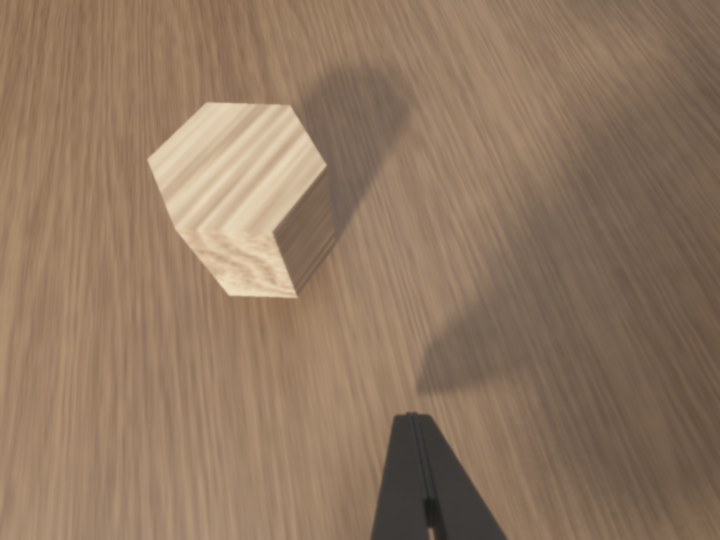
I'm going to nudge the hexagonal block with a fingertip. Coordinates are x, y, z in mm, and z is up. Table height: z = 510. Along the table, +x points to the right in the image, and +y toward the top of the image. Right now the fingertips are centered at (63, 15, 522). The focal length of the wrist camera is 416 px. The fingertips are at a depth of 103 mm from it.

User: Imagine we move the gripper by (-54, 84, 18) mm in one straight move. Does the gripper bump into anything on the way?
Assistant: Yes

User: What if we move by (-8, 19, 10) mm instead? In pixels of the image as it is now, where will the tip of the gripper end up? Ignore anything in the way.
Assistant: (379, 340)
